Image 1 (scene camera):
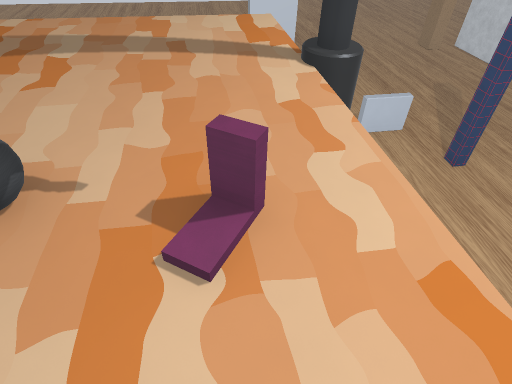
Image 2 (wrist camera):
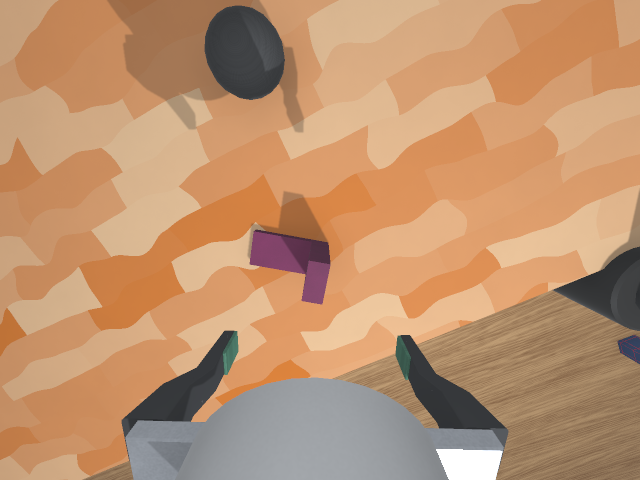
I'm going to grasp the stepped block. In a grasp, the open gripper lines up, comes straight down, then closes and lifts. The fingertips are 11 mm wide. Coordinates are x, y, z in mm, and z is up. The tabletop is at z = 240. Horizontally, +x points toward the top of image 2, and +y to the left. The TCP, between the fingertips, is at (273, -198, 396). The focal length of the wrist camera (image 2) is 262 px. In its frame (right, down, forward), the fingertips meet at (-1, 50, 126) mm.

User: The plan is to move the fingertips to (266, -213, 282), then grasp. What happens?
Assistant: It's held firmly, and lifts cleanly.

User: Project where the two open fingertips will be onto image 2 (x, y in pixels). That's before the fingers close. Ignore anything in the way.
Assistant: (294, 270) and (377, 273)

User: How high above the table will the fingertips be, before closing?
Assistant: 42 mm
